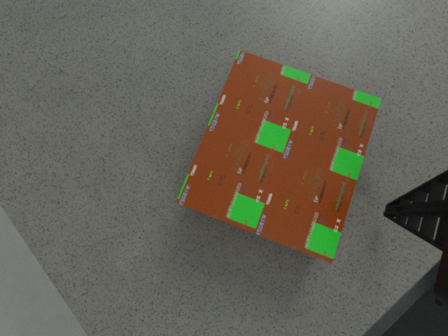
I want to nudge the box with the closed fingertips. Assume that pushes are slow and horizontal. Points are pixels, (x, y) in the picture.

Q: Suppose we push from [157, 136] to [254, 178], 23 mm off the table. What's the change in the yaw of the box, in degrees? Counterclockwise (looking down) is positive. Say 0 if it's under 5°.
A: 12

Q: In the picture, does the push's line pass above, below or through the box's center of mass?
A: Below it

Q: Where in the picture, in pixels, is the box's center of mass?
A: [278, 155]

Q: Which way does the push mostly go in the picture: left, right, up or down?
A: right
